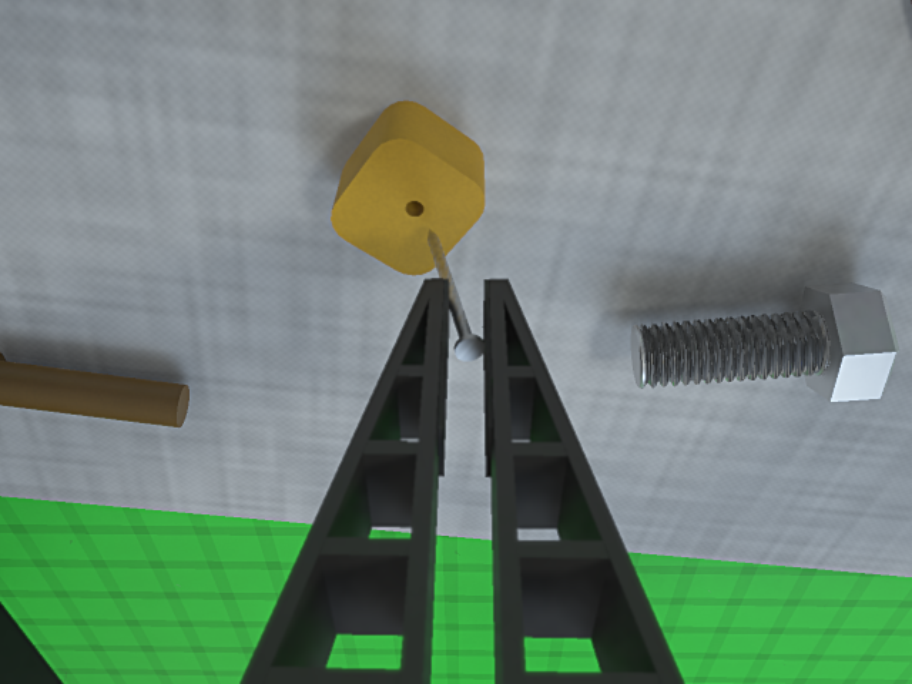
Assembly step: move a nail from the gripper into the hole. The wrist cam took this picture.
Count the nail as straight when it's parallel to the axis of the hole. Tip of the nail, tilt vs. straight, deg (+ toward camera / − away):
-2°
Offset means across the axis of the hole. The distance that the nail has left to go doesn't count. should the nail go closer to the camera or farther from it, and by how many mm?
closer to the camera, 4 mm
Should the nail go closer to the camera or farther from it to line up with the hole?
Closer
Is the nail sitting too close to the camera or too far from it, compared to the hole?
Too far
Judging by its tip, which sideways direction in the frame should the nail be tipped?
Right
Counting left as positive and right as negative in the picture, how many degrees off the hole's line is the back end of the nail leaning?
-13°
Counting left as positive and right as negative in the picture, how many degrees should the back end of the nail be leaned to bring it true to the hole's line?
13°
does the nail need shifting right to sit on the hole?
no
